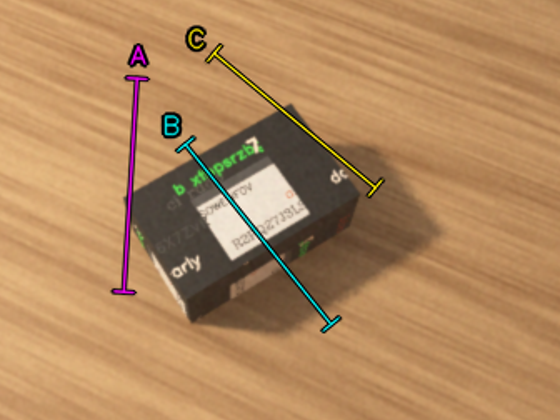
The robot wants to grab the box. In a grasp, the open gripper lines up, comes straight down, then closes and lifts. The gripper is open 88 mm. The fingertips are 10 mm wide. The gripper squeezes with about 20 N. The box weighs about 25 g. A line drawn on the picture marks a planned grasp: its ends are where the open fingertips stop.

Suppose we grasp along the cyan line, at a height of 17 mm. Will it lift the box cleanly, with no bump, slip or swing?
Yes.
